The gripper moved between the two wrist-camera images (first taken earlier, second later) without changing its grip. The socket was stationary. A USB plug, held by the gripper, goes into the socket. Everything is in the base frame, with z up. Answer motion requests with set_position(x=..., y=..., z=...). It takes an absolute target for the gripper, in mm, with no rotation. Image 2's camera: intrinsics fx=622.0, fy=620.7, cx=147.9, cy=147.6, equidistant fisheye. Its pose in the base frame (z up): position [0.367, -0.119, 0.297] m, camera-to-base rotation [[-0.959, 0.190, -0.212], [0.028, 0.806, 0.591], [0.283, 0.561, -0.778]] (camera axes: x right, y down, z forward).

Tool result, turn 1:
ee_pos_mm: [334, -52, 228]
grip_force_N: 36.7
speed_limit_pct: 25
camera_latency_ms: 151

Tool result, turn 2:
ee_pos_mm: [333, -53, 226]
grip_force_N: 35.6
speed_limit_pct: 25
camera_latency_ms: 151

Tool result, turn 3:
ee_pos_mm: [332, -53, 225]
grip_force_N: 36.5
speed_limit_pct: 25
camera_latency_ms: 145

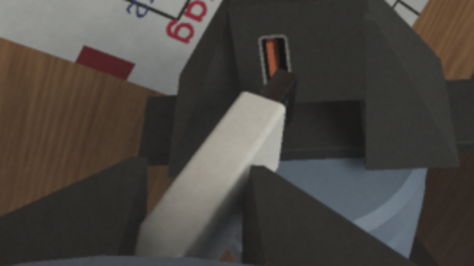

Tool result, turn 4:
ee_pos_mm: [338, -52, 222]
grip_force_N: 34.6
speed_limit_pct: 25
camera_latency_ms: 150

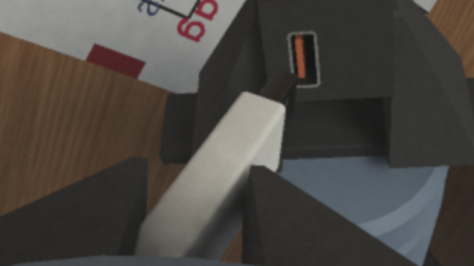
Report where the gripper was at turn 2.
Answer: [333, -53, 226]
